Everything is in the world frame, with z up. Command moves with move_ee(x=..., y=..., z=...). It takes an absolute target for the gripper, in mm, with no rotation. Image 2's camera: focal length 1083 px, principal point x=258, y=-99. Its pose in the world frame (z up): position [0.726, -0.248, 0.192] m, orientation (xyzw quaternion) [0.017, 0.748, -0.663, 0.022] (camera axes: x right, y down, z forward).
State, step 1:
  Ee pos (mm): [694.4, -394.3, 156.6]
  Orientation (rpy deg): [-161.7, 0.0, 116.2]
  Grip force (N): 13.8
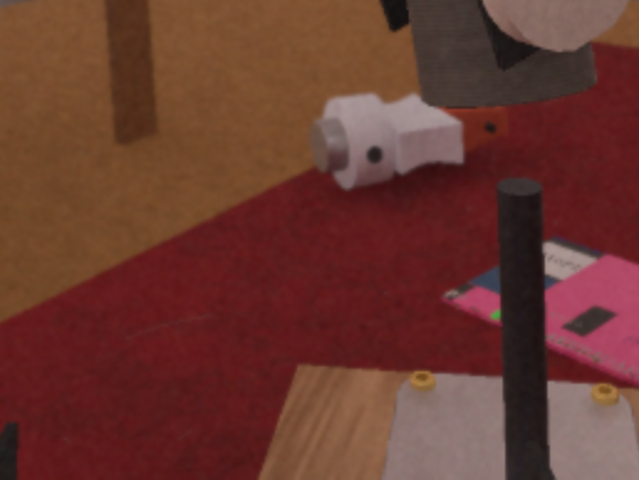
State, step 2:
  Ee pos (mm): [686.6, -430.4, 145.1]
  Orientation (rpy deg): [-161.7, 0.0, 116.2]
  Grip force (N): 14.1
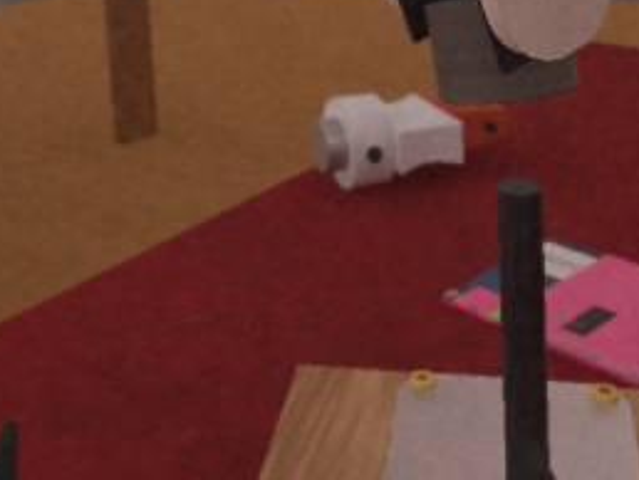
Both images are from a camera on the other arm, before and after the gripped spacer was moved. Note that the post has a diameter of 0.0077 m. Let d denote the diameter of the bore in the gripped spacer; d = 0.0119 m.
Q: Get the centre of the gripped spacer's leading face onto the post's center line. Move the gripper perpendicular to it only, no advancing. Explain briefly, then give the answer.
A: Now at [686.6, -430.4, 145.1]
Move by [-1.7, -0.8, 0.0]
x: 686.6 - 1.7 = 684.9
y: -430.4 - 0.8 = -431.2
z: 145.1 + 0.0 = 145.1
=> move_ee(x=684.9, y=-431.2, z=145.1)

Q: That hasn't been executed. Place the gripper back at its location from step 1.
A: move_ee(x=694.4, y=-394.3, z=156.6)
